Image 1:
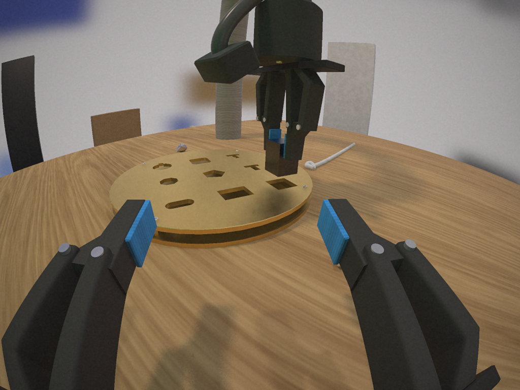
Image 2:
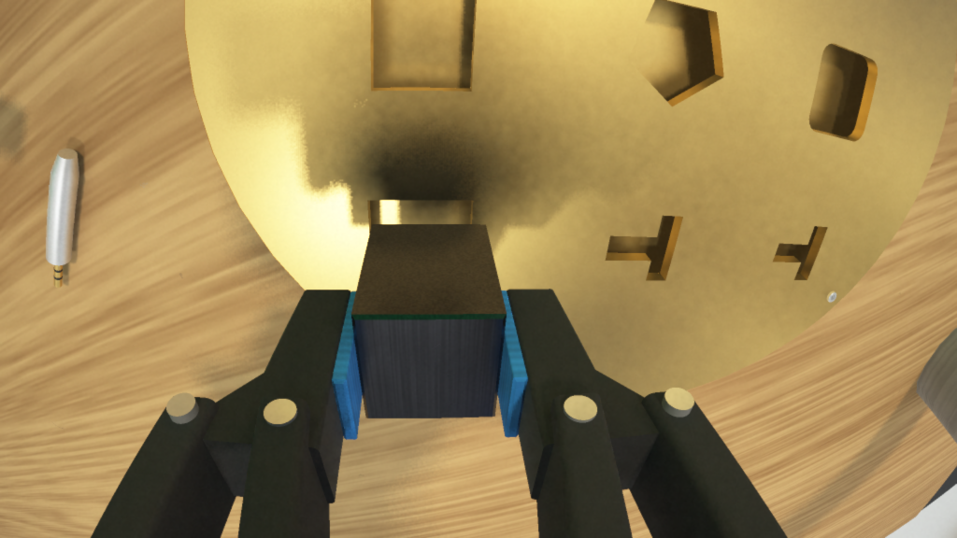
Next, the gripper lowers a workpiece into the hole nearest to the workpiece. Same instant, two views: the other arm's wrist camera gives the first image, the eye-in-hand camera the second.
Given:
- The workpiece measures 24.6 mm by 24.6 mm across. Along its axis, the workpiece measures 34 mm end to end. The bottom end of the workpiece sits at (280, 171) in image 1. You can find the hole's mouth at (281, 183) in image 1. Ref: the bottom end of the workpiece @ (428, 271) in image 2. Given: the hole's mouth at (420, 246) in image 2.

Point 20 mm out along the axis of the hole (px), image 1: (282, 165)
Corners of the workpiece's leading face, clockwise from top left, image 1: (265, 170), (283, 167), (296, 173), (278, 177)
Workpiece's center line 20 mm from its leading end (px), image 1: (282, 153)
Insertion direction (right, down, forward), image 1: [-0.04, 0.91, 0.42]
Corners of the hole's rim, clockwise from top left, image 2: (367, 200), (473, 200), (468, 288), (373, 289)
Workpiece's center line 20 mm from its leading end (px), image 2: (429, 325)
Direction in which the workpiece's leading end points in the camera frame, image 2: [-0.09, -0.54, 0.84]
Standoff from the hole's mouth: 13 mm
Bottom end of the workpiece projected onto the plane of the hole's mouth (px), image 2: (428, 245)
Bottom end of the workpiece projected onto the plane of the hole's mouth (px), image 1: (280, 182)

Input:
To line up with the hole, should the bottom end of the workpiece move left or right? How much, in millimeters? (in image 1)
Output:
2 mm right

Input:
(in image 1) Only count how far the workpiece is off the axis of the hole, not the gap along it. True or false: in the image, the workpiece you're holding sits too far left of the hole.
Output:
True

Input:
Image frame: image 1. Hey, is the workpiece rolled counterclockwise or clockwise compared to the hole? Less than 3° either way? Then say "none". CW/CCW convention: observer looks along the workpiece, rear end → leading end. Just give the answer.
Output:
none

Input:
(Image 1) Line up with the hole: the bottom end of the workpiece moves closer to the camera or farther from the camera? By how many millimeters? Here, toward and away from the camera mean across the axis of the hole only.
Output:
1 mm closer
